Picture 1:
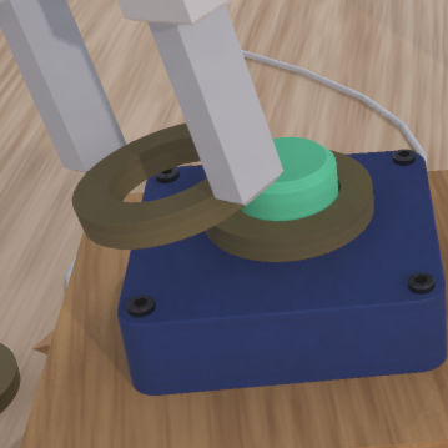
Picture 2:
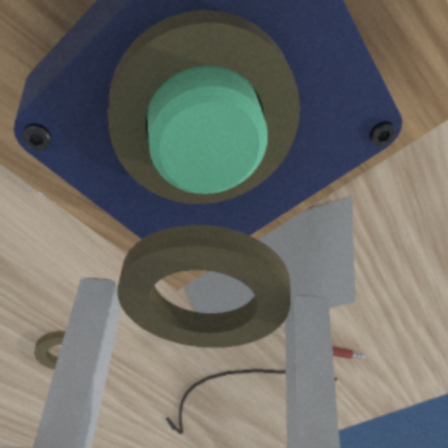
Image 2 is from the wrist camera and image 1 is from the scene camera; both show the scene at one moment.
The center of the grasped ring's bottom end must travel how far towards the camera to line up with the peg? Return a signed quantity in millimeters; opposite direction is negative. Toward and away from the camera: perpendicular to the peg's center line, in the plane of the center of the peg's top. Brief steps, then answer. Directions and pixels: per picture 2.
Picture 2: leading end at (205, 283), peg at (209, 150)
Picture 1: leading end at (177, 193), peg at (283, 158)
Let g be the gap along the axis, d the offset away from picture 2's camera, and s the offset to the right in picture 2
s ≈ -5.9 mm
In picture 2 it looks 30.5 mm out along the axis: 0.55 g + 0.84 d + 0.04 s = 30.5
In picture 1 it looks -4.8 mm out along the axis: 0.86 g - 0.42 d - 0.3 s = -4.8
Solving: g = 7.8 mm, d = 31.5 mm
Answer: 31.5

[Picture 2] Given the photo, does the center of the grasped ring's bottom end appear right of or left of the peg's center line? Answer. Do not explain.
Left

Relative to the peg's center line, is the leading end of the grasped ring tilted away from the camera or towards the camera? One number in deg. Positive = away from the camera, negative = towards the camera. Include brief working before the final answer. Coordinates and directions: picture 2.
Leading end at (205, 283)
10 mm back along its center line: (202, 316)
If it were straight, that would be at (209, 314)
The difference has a component of 1.6 px away from the camera
At about 2.62 px/mm, that's 1.6 / 2.62 = 0.6 mm
Its back end leans asin(0.6 / 10) = 3° that way, so its leading end points towards the camera
Answer: -3

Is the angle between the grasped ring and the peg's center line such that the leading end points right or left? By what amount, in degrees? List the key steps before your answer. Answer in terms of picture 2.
Leading end at (205, 283)
10 mm back along its center line: (202, 316)
If it were straight, that would be at (209, 314)
The difference has a component of 8.2 px left
At about 4.22 px/mm, that's 8.2 / 4.22 = 1.9 mm
Its back end leans asin(1.9 / 10) = 11° that way, so its leading end points right
Answer: Right, 11°
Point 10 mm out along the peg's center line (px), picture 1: (279, 122)
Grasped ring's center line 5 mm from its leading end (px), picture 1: (169, 173)
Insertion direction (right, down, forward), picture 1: [0.02, 0.86, 0.51]
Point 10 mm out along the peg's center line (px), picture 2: (215, 179)
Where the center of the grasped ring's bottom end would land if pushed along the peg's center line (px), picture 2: (202, 261)
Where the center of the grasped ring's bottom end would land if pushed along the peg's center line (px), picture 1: (182, 222)

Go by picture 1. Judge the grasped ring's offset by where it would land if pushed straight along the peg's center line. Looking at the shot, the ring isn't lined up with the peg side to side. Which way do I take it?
Right

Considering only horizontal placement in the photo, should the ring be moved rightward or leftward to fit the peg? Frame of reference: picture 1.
It should be moved rightward.
